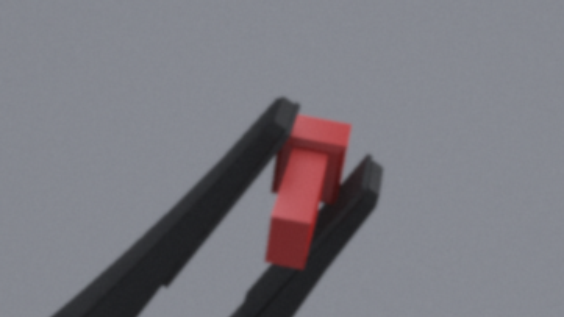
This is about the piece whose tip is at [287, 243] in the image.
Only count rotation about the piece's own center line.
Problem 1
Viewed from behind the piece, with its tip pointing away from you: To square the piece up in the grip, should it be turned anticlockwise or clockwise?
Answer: anticlockwise
